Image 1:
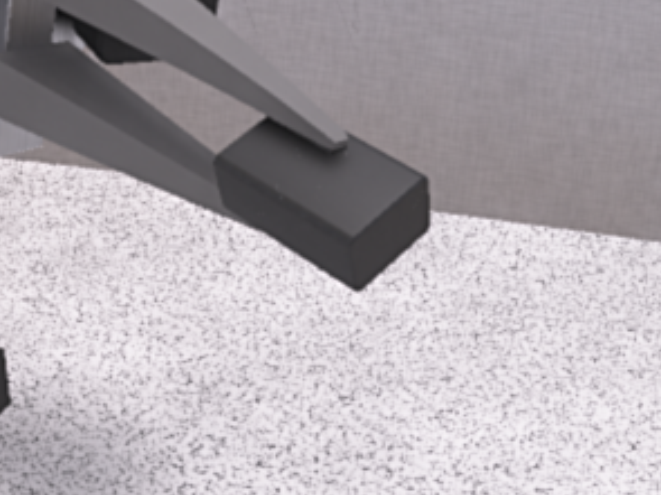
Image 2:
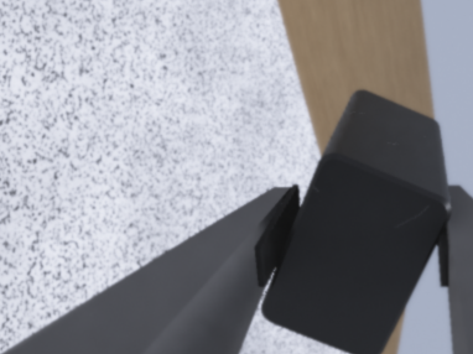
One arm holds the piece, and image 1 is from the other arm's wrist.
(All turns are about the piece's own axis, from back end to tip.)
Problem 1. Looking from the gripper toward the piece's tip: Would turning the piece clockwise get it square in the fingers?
No
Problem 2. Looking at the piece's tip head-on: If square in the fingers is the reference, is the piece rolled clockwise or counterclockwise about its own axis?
Counterclockwise
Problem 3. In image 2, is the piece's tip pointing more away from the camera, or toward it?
Away
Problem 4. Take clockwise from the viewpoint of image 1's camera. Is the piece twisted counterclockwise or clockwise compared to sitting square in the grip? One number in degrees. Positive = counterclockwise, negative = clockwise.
25
